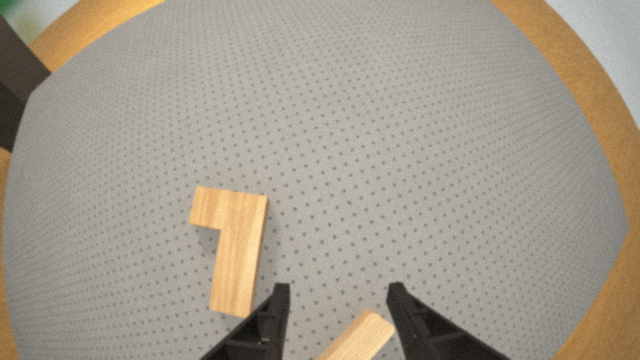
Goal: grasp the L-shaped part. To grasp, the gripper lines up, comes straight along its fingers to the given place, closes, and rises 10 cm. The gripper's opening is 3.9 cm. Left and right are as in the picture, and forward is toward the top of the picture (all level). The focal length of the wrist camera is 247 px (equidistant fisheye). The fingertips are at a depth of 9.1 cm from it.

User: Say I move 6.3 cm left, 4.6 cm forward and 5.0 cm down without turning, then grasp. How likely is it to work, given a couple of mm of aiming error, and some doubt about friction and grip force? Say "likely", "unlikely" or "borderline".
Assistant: unlikely
